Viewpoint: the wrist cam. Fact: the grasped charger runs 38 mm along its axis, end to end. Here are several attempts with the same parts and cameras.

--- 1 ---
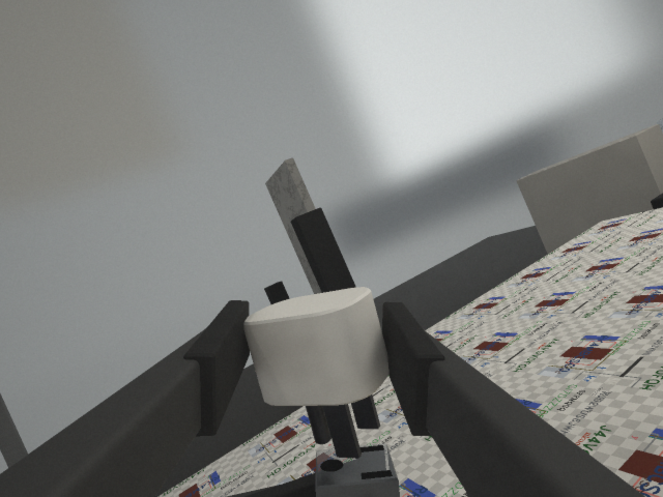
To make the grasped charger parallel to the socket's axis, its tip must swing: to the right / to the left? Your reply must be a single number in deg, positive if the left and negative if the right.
10
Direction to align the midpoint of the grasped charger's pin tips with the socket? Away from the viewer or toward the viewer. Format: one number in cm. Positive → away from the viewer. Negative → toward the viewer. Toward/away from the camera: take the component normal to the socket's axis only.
0.0
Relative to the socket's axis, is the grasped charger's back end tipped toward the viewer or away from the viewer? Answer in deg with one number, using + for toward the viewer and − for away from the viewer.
2
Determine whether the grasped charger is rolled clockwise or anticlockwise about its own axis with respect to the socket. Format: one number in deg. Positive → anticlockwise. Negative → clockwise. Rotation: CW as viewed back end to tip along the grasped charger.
-30
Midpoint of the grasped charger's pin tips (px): (342, 441)

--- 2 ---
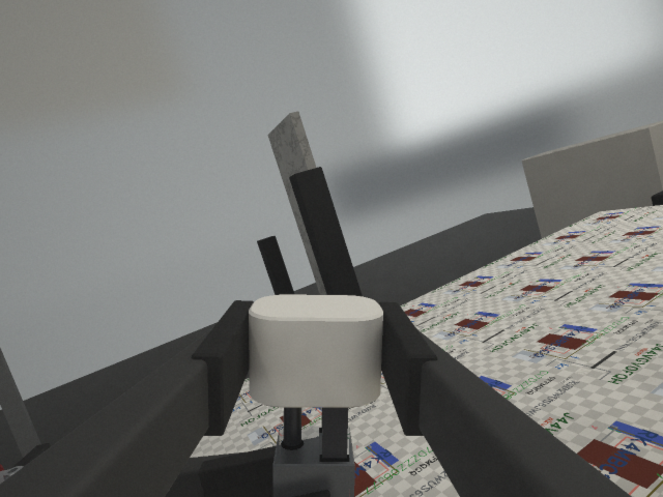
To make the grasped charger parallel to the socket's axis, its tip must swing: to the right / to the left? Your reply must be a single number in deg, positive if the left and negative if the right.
0
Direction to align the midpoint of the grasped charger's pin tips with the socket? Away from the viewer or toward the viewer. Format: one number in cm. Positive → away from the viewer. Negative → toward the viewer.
0.0
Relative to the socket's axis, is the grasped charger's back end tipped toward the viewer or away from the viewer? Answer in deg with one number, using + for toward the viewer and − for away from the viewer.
0
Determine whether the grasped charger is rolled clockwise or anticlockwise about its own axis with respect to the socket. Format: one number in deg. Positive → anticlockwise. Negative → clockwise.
0
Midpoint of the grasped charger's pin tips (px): (314, 442)

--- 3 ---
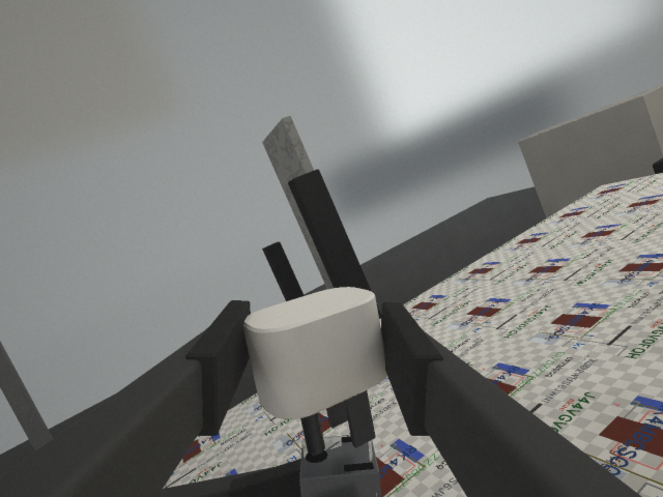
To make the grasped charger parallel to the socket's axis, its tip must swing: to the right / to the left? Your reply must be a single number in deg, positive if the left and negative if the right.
6
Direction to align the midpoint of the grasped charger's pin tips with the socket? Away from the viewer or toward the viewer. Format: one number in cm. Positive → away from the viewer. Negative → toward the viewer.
0.2
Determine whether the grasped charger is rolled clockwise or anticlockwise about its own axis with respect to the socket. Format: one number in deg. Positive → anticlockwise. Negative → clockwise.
27
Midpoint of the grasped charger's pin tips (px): (335, 440)

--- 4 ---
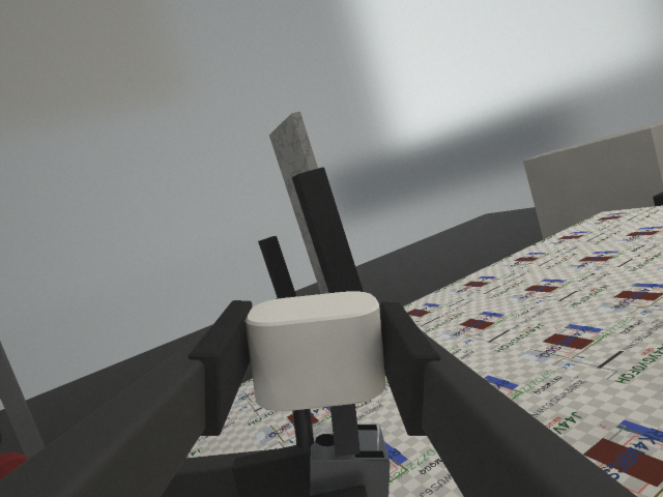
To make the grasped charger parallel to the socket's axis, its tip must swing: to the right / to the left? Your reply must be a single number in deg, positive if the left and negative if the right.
7
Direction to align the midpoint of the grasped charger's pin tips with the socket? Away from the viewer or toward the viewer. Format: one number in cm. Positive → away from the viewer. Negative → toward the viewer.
0.3
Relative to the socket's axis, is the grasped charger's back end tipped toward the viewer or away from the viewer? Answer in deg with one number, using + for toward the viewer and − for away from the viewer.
1
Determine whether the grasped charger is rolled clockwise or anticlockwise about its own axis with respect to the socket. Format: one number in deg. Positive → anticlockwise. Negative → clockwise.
0
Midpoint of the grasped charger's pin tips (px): (327, 441)

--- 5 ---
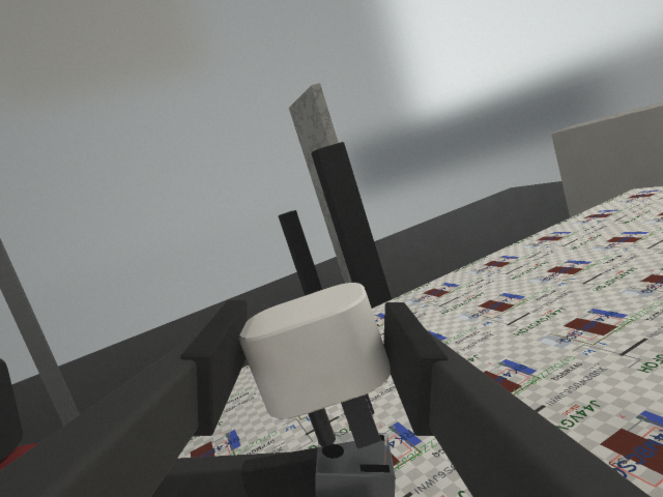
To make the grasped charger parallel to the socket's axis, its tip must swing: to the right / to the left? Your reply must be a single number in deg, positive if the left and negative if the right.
20
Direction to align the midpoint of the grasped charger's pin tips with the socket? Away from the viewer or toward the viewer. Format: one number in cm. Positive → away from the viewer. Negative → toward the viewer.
0.1
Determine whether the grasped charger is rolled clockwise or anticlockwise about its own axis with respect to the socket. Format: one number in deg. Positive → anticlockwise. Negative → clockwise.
3
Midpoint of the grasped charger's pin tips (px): (348, 435)

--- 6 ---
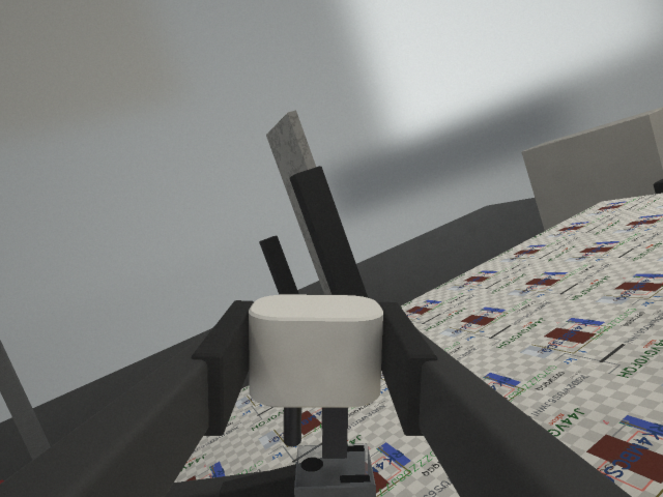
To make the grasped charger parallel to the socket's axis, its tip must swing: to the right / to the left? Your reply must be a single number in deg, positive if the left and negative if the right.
-2
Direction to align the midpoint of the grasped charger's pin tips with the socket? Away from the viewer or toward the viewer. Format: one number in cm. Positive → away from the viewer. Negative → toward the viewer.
0.0
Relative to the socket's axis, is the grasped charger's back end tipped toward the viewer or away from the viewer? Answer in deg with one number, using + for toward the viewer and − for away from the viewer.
0
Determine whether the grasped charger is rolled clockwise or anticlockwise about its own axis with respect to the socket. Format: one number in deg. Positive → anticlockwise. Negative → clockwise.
0
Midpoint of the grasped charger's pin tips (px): (314, 442)

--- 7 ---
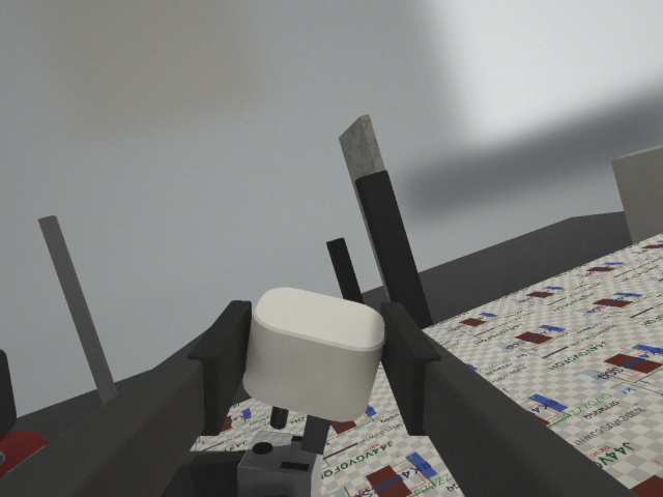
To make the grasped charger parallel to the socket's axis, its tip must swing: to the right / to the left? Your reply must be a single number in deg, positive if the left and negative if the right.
-9
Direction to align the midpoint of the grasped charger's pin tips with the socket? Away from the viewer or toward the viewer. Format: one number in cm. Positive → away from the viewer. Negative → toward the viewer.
0.1
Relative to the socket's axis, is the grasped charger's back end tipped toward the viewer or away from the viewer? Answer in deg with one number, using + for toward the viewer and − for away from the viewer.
14
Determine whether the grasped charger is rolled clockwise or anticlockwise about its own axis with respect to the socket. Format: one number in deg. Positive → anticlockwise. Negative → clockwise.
2
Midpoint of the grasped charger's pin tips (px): (297, 429)

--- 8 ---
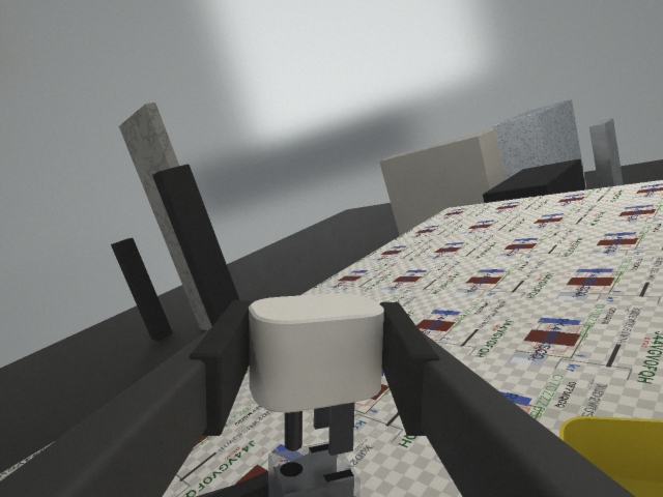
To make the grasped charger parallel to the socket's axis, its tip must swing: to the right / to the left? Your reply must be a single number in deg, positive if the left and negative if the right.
0
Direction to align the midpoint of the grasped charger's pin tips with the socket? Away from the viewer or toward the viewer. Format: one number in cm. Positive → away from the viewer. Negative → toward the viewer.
0.0
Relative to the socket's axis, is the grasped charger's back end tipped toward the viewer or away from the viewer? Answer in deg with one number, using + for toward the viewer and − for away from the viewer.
0
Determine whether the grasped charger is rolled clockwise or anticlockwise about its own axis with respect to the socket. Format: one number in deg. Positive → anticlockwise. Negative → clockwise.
0
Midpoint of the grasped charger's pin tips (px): (314, 442)
